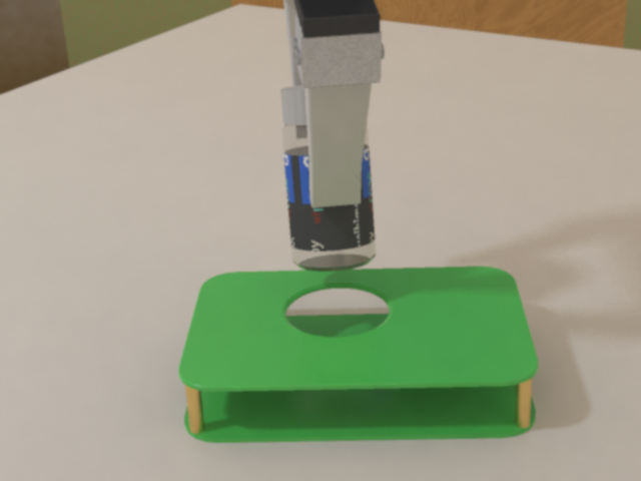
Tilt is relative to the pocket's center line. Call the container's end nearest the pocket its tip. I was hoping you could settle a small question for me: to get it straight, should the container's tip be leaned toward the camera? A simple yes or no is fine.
No
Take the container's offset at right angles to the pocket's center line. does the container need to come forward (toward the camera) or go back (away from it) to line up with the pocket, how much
forward, 12.7 mm
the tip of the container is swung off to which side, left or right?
right
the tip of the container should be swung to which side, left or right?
left
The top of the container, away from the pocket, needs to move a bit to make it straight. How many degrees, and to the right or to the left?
2° to the right
